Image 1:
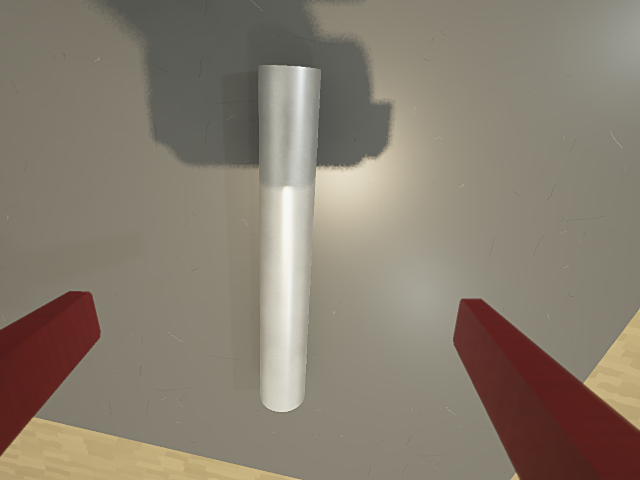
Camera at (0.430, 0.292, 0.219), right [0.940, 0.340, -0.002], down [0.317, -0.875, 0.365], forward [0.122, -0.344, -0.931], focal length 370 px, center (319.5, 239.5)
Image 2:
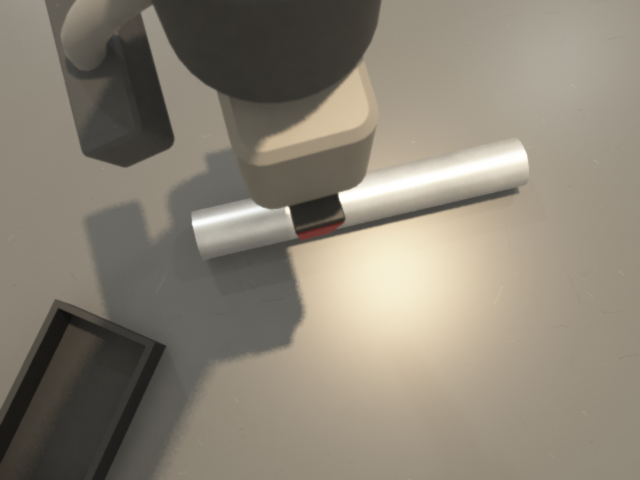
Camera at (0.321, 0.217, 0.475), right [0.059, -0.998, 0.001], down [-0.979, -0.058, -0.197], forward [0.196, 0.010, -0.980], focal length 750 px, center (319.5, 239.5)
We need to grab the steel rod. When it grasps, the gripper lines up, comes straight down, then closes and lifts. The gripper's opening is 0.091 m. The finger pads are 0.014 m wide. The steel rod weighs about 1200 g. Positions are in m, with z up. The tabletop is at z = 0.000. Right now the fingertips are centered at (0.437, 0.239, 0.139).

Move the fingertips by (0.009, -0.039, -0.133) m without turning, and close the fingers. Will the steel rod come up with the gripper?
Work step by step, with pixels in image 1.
Open fingertips: (223, 251) and (368, 253)
Their height above the table: 0.006 m
Way in: clear.
The fingers overlap it by 0.025 m from their tips.
Width at the pads: 0.031 m
Once gripped, the pads press on it head-on.
Weight: about 1200 g
Center of mass: (285, 259), 0.001 m horizontally from the middle of where it's gripped
The pads can hold that.
Answer: Yes.

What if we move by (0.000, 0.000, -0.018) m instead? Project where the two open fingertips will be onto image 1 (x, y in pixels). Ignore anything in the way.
(130, 280) and (436, 286)

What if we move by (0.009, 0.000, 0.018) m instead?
(90, 372) and (521, 379)

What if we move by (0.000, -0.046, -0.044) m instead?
(142, 345) and (367, 349)
